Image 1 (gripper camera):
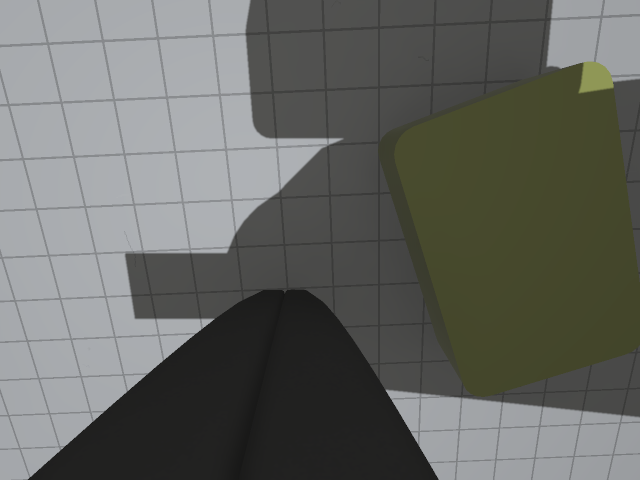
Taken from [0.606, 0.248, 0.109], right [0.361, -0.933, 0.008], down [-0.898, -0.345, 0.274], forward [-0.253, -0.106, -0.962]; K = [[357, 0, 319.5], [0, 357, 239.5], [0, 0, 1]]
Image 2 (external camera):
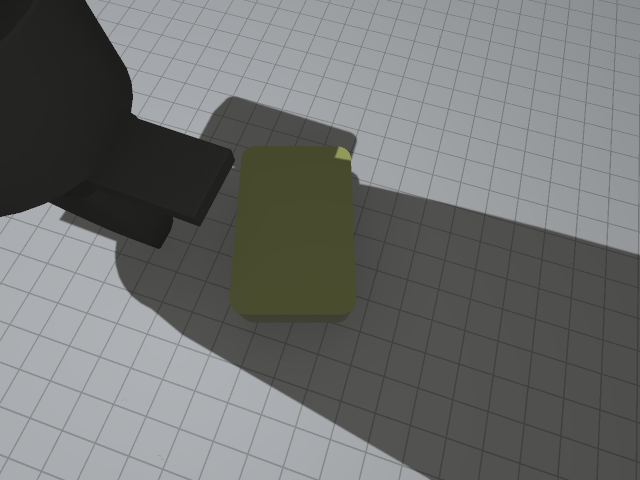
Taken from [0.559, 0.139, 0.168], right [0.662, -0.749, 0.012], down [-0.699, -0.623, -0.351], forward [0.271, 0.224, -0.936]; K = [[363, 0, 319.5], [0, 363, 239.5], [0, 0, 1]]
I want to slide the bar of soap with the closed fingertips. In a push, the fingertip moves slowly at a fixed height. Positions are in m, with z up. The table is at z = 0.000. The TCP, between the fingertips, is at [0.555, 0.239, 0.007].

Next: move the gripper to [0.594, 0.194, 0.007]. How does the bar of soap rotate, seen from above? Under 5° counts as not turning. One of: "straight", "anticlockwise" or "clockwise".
straight
